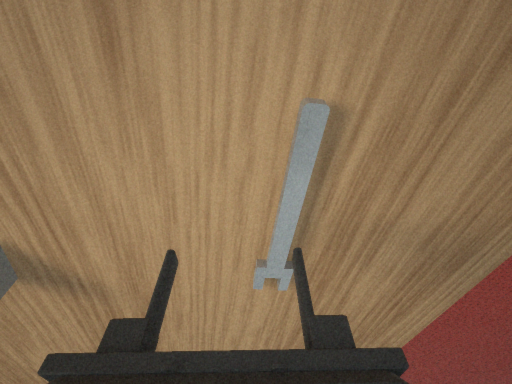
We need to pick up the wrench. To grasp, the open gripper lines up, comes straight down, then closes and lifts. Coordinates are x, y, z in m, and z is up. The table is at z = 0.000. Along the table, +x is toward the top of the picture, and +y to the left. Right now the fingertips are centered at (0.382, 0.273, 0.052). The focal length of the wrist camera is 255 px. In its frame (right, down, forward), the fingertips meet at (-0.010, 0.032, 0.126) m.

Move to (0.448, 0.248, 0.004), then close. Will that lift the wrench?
No
